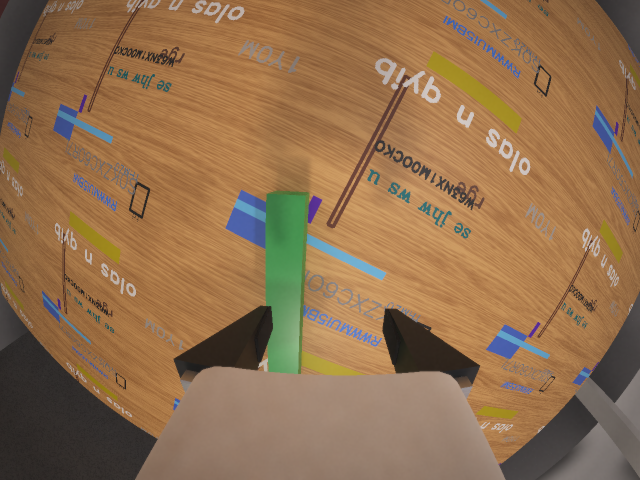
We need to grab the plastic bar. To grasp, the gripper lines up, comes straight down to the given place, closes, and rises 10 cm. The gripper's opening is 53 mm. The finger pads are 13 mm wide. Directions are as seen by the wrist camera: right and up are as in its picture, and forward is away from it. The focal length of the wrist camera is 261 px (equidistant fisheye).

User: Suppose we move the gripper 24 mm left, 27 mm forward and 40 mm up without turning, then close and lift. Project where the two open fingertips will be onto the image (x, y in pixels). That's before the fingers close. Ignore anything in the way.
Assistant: (239, 233) and (331, 235)

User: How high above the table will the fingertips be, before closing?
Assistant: 34 mm

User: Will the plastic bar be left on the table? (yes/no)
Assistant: yes

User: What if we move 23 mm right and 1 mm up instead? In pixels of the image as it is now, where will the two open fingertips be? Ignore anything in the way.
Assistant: (320, 316) and (427, 314)

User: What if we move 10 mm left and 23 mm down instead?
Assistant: (254, 359) and (360, 363)

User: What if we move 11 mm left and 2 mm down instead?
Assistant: (249, 319) and (359, 323)

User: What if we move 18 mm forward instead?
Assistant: (278, 307) and (375, 309)
